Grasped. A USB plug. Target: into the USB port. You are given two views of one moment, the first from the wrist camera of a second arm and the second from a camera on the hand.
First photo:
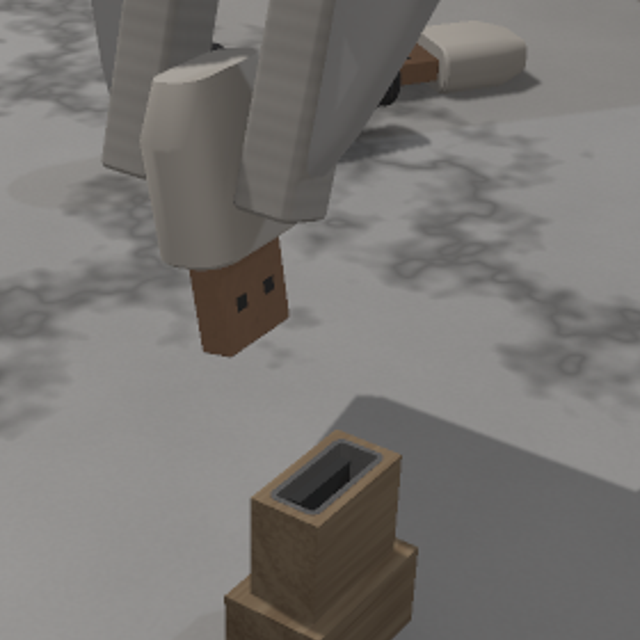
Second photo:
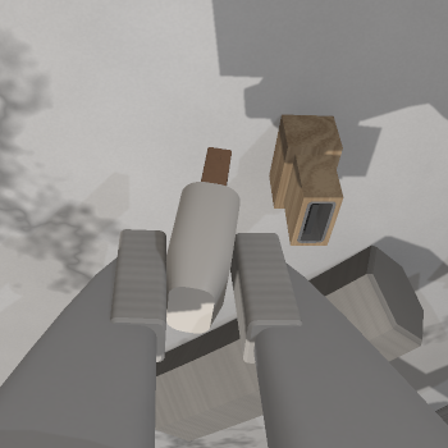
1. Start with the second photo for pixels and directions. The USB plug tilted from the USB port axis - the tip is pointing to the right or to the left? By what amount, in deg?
Right, 10°

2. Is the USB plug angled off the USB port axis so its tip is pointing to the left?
No

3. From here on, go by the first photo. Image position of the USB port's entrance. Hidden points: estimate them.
(327,475)

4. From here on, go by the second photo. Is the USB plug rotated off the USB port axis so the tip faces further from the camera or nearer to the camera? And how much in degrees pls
Further, 2°

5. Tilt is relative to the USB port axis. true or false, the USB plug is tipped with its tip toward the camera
false

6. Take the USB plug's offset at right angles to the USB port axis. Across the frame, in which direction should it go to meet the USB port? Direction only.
right

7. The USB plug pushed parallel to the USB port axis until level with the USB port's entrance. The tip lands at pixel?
(216,165)

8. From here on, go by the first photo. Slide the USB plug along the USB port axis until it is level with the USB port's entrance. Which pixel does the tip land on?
(247,346)

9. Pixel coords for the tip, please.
(247,335)

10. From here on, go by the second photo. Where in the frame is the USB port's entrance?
(316,222)

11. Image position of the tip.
(217,170)

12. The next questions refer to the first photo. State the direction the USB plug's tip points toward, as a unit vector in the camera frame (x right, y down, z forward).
[0.16, 0.83, 0.53]

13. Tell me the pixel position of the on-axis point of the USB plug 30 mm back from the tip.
(208,83)

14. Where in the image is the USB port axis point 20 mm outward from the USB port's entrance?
(335,307)

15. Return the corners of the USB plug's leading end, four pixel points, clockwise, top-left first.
(202,353), (261,313), (291,318), (231,358)

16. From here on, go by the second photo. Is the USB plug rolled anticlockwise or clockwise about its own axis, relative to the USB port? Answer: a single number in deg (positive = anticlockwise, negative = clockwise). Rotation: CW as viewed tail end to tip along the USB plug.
0

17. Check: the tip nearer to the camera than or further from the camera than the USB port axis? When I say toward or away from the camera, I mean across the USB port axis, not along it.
Nearer

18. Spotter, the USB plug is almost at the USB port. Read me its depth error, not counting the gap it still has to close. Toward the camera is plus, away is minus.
+22 mm

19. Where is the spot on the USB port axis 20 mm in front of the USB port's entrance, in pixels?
(331,300)

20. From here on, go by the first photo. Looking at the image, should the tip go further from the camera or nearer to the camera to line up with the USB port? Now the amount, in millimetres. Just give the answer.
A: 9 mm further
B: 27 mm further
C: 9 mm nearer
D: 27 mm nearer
D

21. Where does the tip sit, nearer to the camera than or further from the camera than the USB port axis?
Further
